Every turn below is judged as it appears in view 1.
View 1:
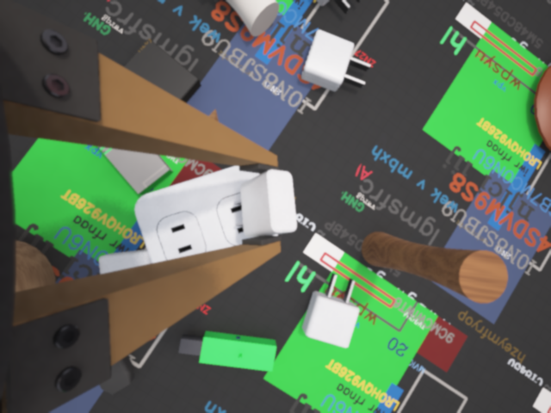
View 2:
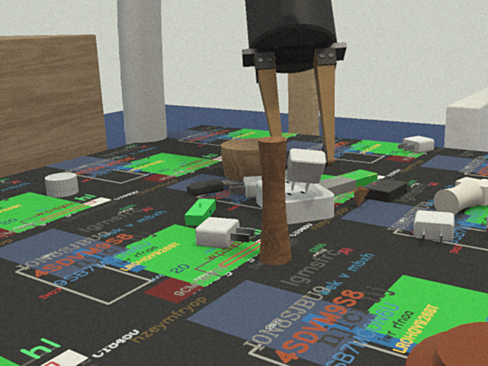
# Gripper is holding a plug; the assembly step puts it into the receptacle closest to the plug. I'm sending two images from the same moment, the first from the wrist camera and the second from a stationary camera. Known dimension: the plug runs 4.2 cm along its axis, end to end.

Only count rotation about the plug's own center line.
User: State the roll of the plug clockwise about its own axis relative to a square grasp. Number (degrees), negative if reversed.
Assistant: 3
